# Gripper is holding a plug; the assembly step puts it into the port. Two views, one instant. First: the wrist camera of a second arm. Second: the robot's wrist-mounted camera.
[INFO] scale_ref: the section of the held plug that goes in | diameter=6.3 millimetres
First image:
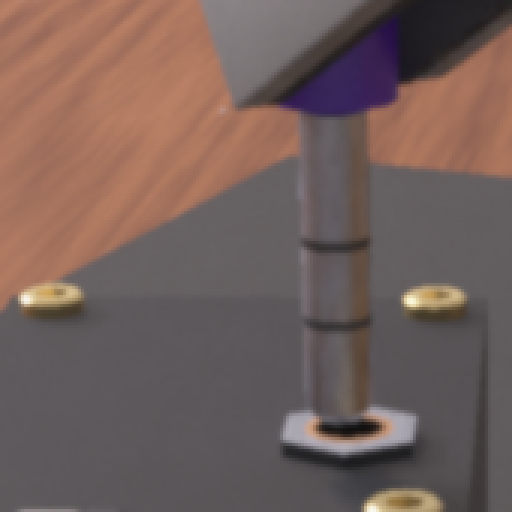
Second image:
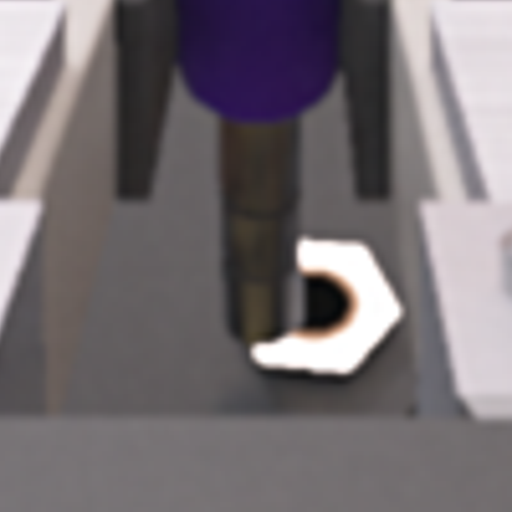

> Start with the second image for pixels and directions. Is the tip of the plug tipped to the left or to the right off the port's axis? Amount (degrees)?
0°

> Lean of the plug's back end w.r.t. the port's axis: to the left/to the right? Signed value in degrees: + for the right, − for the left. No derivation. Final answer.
0

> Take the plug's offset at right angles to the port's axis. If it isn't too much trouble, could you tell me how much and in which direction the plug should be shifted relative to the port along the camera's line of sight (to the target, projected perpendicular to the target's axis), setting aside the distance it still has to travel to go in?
4.8 mm away from the camera

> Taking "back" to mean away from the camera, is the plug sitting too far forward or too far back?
too far forward

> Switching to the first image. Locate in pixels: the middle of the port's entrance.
(349, 427)

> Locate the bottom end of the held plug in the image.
(339, 414)

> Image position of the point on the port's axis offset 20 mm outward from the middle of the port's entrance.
(345, 225)

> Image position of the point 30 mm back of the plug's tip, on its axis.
(333, 98)

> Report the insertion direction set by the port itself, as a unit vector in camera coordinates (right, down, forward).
[0.01, 0.94, 0.34]

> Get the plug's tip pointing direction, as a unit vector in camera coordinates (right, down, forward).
[0.01, 0.94, 0.34]

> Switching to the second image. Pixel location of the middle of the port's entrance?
(312, 303)

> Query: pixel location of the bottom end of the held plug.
(262, 323)

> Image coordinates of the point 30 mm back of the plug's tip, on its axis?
(259, 63)

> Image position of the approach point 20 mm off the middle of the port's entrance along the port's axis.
(314, 141)

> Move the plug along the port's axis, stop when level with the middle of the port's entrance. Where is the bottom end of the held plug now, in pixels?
(262, 350)

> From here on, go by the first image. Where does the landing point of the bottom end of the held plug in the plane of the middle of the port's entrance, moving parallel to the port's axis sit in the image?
(340, 450)
